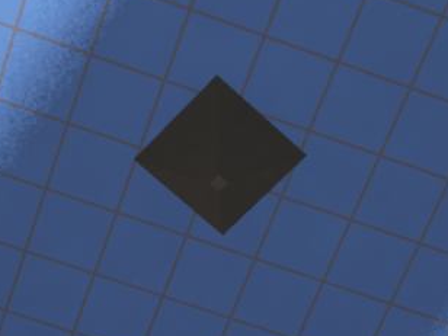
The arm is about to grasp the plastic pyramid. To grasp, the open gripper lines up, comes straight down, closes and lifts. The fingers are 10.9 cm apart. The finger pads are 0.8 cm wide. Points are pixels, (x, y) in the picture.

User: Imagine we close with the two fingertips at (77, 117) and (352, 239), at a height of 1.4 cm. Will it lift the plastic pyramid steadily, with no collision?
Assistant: No.
